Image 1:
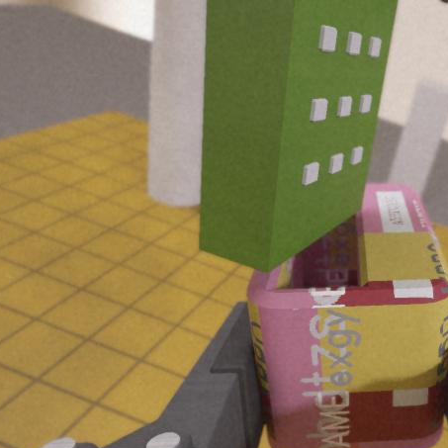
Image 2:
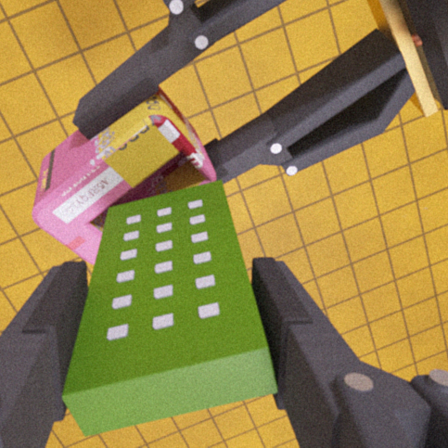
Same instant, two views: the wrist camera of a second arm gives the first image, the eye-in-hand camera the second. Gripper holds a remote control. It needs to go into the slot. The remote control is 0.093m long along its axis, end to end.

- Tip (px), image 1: (294, 226)
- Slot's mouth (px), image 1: (323, 233)
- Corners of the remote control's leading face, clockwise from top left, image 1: (198, 250), (311, 195), (361, 209), (267, 274)
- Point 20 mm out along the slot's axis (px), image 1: (318, 154)
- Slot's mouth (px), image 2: (147, 202)
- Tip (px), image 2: (170, 209)
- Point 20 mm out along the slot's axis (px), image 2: (153, 231)
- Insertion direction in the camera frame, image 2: [-0.21, -0.57, 0.79]
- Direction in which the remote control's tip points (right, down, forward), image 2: [-0.08, -0.47, 0.88]
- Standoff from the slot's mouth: 4.9 mm
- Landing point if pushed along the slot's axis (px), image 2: (168, 202)
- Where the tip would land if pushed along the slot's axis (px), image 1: (296, 245)
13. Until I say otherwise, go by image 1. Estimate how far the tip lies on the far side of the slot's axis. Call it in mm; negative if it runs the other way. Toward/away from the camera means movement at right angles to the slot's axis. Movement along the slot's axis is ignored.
-5.6
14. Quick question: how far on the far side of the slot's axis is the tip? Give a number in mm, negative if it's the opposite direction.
-5.6
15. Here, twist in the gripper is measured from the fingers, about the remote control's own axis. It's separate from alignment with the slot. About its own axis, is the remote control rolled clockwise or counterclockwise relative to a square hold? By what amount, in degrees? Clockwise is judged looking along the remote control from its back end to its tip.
Counterclockwise, 15 deg
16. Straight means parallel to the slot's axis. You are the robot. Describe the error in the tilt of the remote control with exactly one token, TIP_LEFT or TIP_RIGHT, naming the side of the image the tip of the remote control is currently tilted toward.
TIP_LEFT
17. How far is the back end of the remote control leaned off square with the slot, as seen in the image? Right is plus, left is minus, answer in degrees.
11°
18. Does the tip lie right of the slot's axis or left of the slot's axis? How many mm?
Left, 6.7 mm
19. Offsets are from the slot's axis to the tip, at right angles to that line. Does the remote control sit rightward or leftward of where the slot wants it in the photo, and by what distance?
Leftward, 6.7 mm
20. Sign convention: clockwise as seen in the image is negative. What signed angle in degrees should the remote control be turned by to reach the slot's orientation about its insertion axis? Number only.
23
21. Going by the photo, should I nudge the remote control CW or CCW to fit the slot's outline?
Nudge it 23° CCW.
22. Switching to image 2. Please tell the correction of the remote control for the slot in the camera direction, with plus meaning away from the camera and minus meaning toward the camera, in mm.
-2.3 mm
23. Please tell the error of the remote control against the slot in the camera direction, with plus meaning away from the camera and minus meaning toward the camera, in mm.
+2.3 mm
